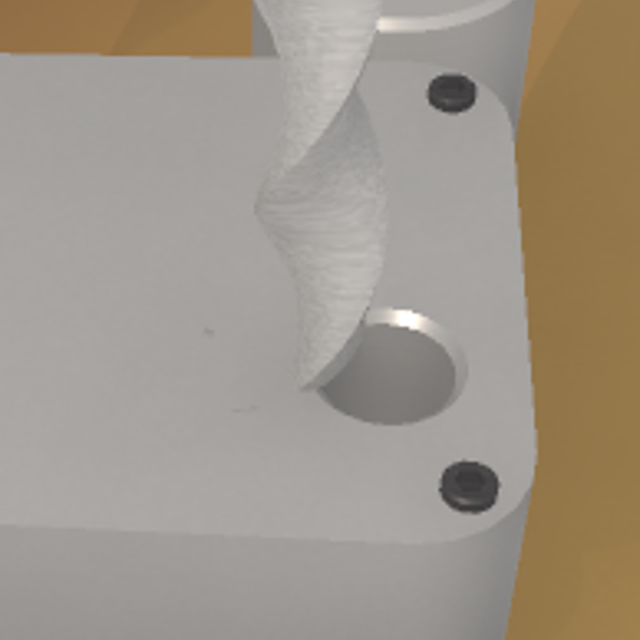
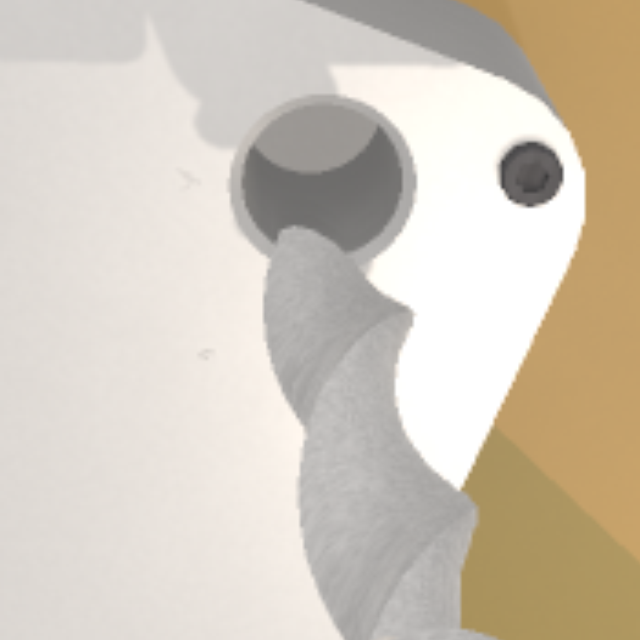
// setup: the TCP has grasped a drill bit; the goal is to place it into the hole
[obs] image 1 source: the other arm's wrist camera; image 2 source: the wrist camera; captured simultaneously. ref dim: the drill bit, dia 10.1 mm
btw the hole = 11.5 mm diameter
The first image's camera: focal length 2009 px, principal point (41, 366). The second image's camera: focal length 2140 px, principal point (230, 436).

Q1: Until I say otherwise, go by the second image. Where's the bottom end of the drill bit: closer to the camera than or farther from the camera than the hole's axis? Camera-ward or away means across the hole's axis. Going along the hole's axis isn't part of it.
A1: Farther

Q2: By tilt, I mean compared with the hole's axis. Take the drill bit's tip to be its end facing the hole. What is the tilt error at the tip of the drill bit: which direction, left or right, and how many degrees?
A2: Left, 2.8°

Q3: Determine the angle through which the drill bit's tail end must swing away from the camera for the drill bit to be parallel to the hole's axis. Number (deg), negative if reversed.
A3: -6.0

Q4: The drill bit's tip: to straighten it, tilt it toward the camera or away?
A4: Away, by 6.0°.
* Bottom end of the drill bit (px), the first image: (327, 347)
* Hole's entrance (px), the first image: (387, 365)
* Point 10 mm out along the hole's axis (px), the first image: (394, 279)
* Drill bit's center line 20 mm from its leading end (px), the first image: (320, 179)
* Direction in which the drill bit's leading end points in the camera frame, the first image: [0.14, 0.61, 0.78]
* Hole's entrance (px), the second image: (322, 185)
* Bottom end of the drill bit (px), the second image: (327, 278)
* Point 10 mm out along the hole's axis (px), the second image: (328, 228)
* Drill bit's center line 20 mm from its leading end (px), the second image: (361, 411)
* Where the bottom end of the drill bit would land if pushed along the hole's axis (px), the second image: (324, 259)
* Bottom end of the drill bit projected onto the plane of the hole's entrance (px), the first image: (325, 382)

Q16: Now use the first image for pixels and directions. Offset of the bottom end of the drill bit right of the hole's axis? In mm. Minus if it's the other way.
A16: -4.9

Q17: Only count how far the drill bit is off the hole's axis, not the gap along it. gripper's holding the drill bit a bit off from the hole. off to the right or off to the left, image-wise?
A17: to the left

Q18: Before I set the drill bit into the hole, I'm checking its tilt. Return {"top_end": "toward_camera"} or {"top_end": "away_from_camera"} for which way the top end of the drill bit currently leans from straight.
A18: {"top_end": "toward_camera"}

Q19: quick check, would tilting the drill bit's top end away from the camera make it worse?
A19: no
